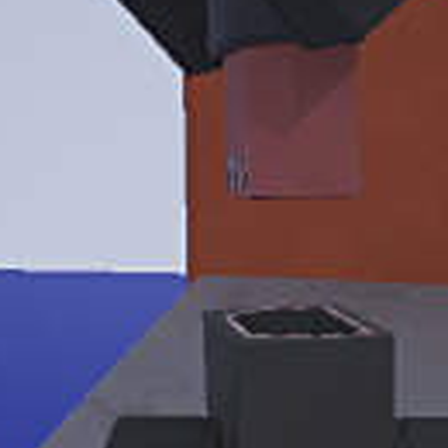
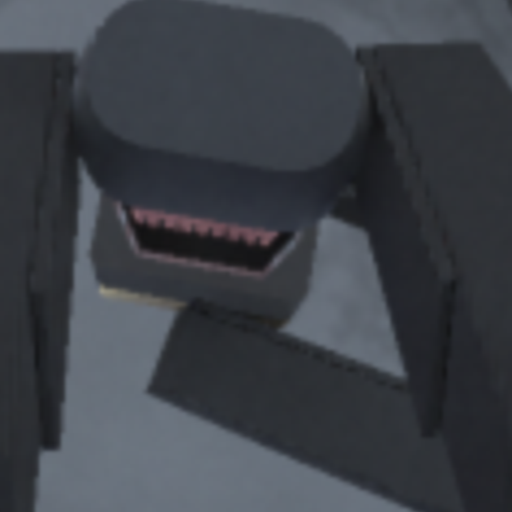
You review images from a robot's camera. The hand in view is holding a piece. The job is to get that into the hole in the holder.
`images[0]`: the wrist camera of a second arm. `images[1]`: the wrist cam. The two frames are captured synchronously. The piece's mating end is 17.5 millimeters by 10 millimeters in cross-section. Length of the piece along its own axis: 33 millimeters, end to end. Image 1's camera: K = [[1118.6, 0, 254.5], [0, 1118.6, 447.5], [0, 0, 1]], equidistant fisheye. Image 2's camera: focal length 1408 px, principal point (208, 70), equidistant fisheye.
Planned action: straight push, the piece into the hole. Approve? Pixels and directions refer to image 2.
Yes. It's lined up and straight, so guide it straight in.
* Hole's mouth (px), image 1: (290, 321)
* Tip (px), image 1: (287, 195)
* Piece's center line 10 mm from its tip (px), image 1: (284, 95)
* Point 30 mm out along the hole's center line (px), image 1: (283, 24)
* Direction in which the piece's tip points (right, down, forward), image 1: [0.03, 0.96, 0.26]
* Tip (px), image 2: (210, 182)
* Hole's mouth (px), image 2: (209, 210)
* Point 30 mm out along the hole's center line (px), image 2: (221, 138)
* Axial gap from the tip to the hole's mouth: 12.8 mm
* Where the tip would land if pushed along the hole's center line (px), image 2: (206, 209)
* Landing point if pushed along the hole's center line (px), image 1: (290, 321)
